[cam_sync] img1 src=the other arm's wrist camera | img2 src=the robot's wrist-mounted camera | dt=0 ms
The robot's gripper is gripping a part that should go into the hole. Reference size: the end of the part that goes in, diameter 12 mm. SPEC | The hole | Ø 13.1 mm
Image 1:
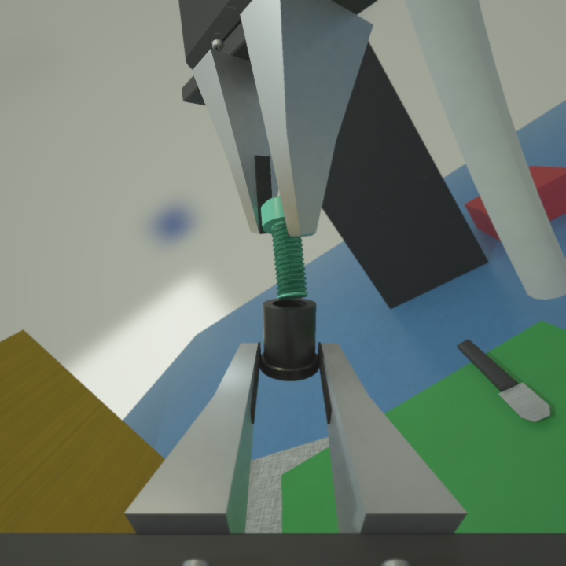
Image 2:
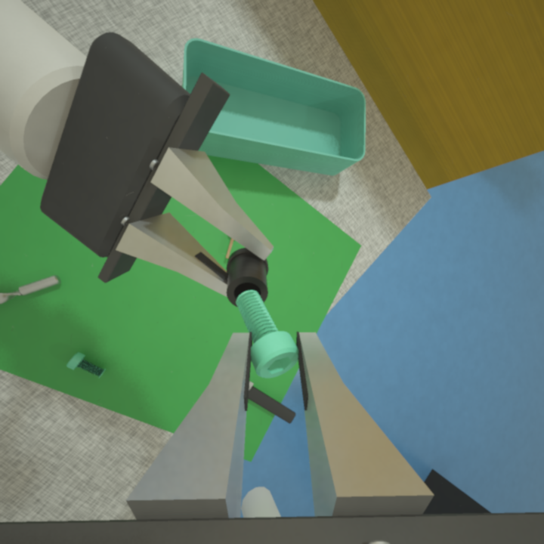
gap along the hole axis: 2.1 mm
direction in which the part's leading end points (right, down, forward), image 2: [-0.39, -0.63, 0.67]
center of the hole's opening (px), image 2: x=247, y=293
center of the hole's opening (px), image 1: x=289, y=303
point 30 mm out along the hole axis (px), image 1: x=289, y=221
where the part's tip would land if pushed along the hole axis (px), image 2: x=247, y=296
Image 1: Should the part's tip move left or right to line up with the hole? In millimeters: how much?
left, 1.2 mm
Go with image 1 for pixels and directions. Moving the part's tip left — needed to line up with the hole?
yes
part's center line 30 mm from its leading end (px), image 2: x=271, y=349
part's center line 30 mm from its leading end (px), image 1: x=285, y=223
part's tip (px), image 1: x=292, y=297
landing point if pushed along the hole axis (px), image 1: x=292, y=302
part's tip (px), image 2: x=247, y=298
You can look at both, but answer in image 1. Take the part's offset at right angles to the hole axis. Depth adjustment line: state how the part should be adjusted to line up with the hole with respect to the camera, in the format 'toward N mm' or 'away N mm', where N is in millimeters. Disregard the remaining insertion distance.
toward 1.0 mm
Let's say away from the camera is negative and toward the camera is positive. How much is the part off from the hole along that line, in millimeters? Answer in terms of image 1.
-1.0 mm
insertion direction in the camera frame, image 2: [-0.07, -0.56, 0.82]
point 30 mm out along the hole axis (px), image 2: x=247, y=340
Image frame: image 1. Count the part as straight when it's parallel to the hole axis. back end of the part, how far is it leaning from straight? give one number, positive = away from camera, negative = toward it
+20°
